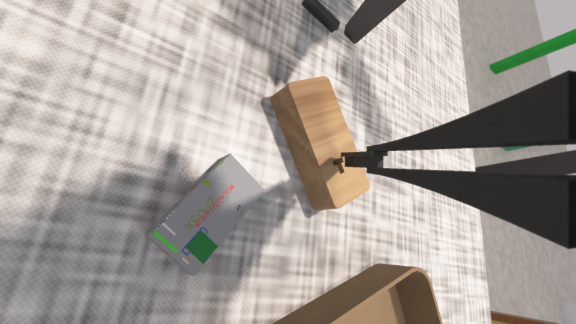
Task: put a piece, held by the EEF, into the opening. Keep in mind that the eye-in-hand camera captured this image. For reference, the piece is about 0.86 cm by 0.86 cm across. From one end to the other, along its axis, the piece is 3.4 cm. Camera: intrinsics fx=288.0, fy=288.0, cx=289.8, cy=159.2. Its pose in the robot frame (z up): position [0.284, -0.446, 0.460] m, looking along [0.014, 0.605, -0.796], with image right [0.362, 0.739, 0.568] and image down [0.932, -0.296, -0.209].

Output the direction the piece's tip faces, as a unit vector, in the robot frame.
[-0.10, 0.35, -0.93]
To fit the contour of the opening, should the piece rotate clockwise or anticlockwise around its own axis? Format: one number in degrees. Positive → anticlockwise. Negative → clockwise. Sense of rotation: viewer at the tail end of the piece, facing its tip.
19
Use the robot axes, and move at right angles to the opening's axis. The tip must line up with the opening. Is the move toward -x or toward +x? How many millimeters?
+x, 2.6 mm
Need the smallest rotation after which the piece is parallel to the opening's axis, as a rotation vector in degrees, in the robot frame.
[-20, -6, 0]
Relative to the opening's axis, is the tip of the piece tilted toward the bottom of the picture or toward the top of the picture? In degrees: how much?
Up, 8°
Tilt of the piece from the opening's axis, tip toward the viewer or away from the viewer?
Away
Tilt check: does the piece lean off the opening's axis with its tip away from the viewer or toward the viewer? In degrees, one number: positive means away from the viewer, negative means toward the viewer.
20
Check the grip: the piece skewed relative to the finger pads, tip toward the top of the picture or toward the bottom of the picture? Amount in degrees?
0°
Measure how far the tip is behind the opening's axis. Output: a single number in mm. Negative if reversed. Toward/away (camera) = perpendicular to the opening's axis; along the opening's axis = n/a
-0.4
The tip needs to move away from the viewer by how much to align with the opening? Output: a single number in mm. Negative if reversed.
0.4
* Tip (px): [347, 159]
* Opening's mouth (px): [339, 166]
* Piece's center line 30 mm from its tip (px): [376, 159]
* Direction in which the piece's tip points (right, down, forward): [-0.31, 0.00, 0.95]
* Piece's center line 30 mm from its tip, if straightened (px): [388, 147]
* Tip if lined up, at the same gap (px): [348, 163]
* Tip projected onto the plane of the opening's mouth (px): [338, 162]
